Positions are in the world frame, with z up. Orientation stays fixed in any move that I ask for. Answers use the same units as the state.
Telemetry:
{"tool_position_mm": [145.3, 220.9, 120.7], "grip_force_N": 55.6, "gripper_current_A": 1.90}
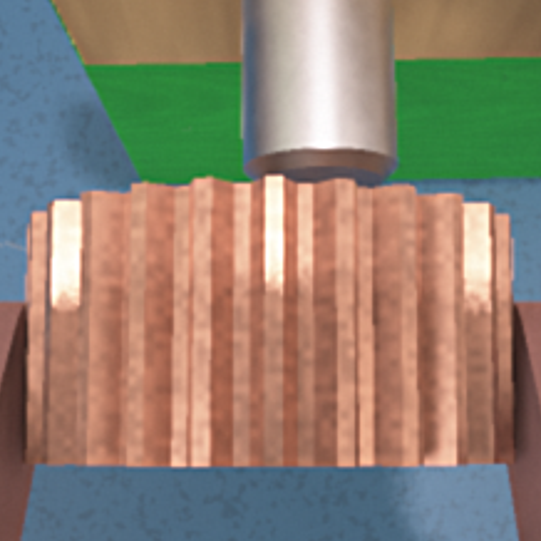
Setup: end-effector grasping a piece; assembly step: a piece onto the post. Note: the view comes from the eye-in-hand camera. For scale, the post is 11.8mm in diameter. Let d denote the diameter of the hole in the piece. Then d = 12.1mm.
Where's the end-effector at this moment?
[145.3, 220.9, 120.7]
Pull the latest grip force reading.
55.6 N
